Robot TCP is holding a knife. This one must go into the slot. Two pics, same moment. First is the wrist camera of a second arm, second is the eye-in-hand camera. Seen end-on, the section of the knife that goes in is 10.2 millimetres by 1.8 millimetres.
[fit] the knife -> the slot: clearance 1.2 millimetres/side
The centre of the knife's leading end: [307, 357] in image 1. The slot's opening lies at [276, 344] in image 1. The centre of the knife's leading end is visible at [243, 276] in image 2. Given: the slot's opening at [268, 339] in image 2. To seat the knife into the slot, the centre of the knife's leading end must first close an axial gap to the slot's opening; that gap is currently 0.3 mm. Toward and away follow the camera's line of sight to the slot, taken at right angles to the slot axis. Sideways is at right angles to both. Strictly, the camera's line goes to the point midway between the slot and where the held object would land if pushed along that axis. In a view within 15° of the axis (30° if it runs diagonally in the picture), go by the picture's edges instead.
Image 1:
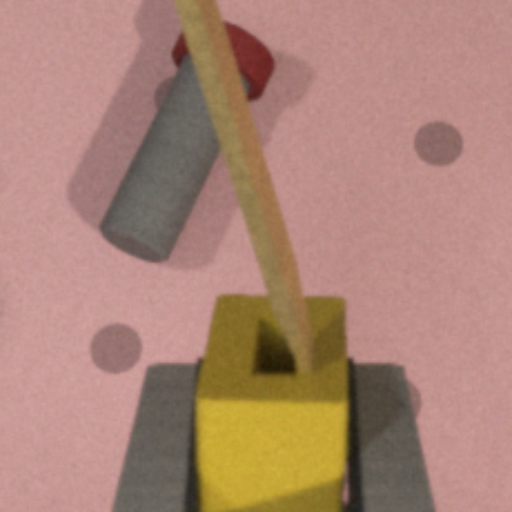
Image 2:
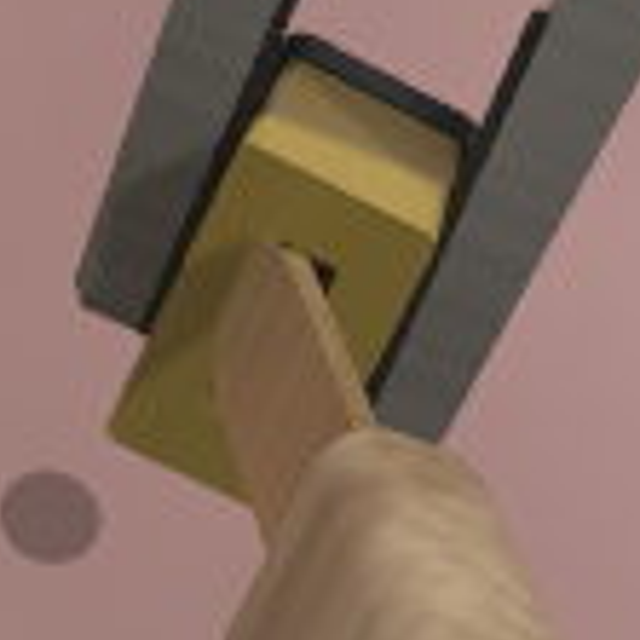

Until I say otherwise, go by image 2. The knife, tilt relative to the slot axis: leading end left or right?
left

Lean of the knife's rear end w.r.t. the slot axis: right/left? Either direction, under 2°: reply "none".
right

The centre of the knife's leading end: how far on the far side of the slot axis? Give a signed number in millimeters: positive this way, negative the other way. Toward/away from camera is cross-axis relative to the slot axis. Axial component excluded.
-3.2

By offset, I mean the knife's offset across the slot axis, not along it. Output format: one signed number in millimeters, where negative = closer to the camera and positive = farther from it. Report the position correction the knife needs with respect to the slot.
3.2
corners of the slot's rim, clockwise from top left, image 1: [259, 315], [299, 316], [295, 375], [251, 374]
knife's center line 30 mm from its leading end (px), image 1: [217, 68]
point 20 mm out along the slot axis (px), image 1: [277, 154]
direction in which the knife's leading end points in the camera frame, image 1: [0.27, 0.87, 0.40]
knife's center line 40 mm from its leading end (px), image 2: [342, 548]
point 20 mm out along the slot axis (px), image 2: [226, 435]
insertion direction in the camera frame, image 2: [0.05, -0.42, 0.91]
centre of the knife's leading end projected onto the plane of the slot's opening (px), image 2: [244, 275]
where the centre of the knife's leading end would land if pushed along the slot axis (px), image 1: [307, 360]

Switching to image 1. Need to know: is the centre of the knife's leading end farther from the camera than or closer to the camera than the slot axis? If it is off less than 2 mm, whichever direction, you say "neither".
closer

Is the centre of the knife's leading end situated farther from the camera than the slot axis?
no
